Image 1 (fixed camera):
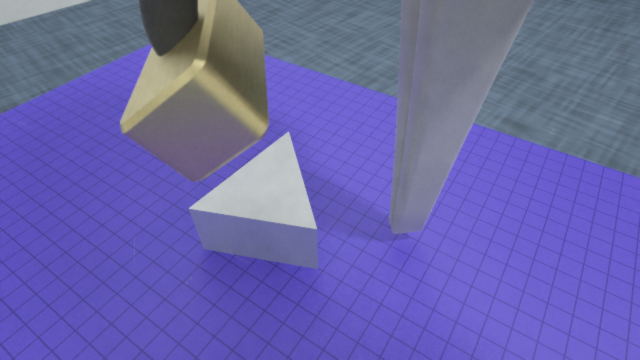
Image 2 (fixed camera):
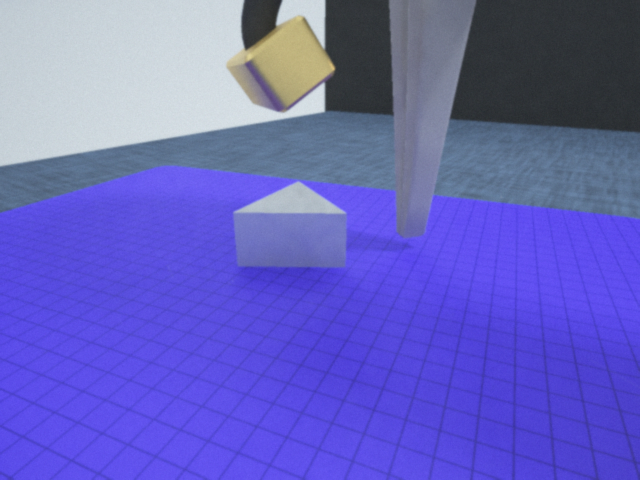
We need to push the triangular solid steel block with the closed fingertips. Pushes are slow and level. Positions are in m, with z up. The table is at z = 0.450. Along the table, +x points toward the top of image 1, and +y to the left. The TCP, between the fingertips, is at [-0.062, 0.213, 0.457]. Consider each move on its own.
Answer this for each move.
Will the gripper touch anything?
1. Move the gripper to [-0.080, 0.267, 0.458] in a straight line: Yes.
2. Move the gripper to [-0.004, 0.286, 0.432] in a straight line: Yes.
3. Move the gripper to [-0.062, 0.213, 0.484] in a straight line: No.
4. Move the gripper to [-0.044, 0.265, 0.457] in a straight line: Yes.
